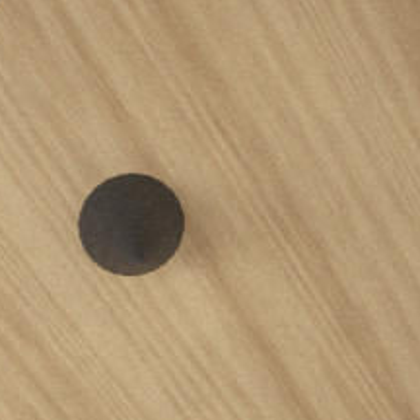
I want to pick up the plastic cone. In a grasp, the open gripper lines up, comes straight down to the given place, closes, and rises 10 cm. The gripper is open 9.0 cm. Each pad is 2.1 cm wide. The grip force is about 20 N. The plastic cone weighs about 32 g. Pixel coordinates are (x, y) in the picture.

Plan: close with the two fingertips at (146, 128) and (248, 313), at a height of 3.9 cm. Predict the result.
The fingers miss it, and close on air.
